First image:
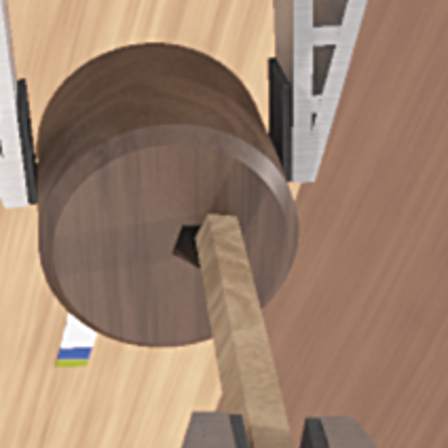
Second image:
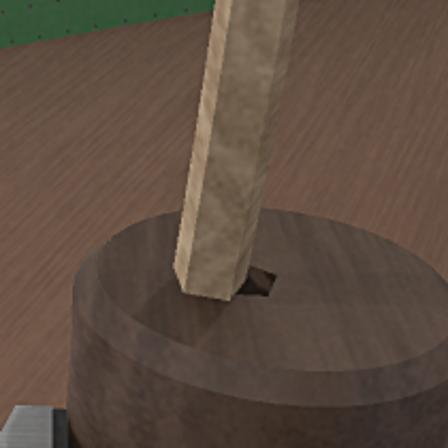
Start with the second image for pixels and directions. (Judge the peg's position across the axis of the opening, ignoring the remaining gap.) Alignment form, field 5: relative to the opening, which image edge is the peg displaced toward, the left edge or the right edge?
Left edge
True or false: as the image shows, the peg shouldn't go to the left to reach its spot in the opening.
True
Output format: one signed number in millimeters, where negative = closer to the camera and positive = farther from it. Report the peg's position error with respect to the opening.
-2.6
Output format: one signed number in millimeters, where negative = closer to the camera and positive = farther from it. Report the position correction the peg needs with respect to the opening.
2.6
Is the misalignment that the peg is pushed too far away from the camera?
No
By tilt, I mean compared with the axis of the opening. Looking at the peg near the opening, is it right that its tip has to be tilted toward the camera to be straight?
Yes
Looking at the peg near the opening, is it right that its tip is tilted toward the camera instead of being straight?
No
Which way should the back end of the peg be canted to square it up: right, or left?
It should be canted left.
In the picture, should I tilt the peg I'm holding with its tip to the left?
No
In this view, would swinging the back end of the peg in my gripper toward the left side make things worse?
No
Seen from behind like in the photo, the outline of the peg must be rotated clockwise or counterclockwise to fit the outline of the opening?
counterclockwise
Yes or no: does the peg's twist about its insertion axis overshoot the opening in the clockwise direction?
Yes
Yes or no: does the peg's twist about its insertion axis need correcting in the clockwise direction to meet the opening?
No
